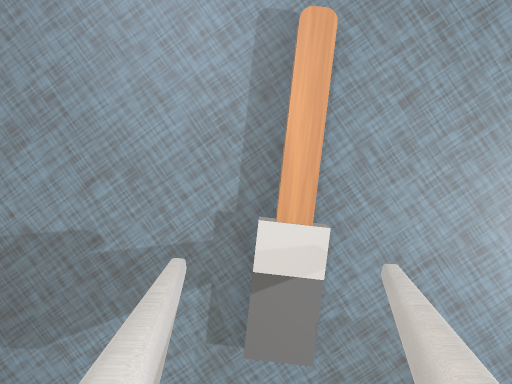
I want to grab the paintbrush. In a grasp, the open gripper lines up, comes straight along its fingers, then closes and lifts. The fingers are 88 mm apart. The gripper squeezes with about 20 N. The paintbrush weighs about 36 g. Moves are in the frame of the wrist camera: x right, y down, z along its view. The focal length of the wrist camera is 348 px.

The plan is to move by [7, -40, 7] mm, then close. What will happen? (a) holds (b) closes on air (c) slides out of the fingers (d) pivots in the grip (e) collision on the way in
b
